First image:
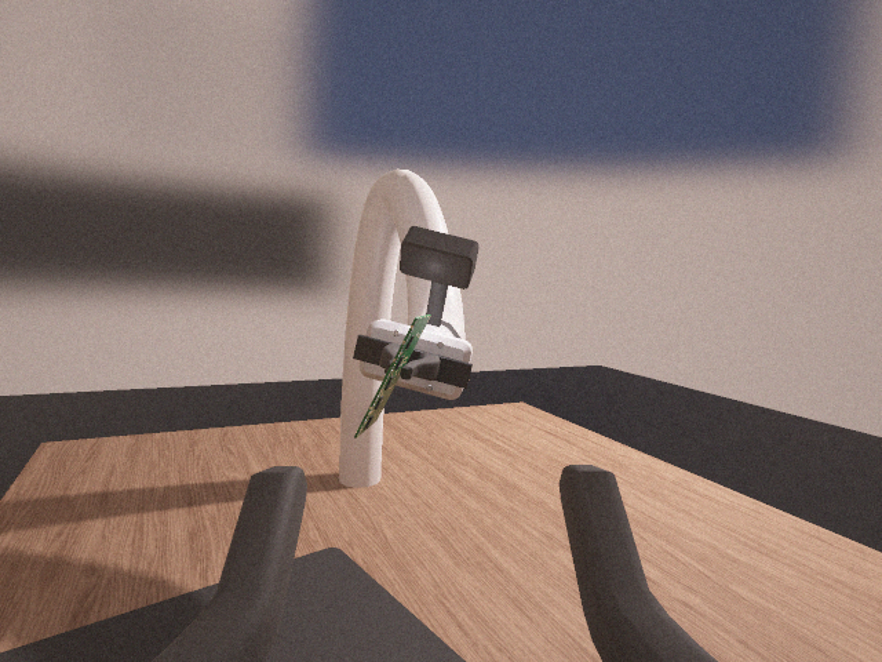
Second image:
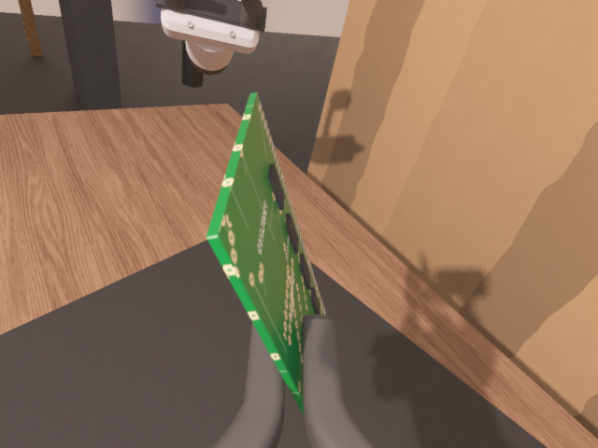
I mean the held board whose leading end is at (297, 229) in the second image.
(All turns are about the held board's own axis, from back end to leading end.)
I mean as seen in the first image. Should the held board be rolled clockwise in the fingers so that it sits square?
no
